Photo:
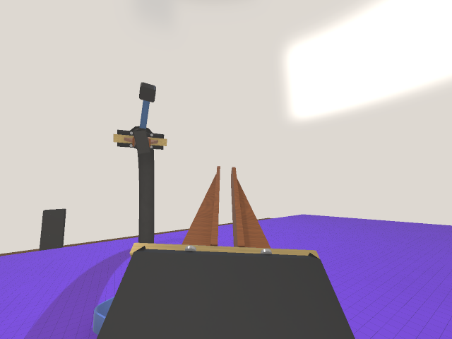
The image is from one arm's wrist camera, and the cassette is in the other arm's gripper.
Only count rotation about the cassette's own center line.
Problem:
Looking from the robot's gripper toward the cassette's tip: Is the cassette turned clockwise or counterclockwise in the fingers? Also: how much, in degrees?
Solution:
clockwise, 13°

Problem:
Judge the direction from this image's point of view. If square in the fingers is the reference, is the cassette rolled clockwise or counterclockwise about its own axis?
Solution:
counterclockwise

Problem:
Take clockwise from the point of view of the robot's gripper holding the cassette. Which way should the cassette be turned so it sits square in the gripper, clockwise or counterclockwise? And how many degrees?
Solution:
counterclockwise, 13°

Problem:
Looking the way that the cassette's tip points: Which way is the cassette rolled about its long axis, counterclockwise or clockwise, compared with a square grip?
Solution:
clockwise
